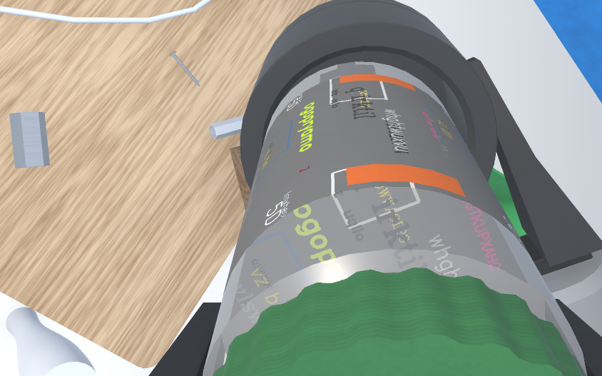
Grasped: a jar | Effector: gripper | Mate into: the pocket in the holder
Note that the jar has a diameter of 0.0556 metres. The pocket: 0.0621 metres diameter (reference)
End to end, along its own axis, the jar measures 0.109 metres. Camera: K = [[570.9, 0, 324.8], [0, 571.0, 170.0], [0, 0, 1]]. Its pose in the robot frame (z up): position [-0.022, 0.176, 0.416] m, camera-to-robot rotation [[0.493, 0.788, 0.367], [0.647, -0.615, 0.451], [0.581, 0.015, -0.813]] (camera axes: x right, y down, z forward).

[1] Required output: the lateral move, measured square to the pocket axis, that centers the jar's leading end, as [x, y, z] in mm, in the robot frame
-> [4.3, 1.0, 0.9]
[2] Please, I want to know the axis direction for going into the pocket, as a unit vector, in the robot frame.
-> [0.00, 0.67, -0.74]
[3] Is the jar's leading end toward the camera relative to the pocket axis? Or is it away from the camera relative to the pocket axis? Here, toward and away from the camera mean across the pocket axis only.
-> Toward
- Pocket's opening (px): (368, 152)
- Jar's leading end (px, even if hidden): (359, 152)
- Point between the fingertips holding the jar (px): (379, 314)
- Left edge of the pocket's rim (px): (270, 166)
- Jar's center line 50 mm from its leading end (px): (370, 244)
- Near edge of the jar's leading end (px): (346, 68)
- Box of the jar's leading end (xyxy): [272, 67, 446, 227]
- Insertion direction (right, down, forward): [0.00, -0.42, 0.91]
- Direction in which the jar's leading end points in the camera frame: [0.00, -0.42, 0.91]
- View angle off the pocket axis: 24°
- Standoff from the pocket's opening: 7.4 mm
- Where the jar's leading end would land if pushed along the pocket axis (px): (357, 143)
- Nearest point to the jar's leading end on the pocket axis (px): (369, 162)
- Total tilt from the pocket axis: 0°
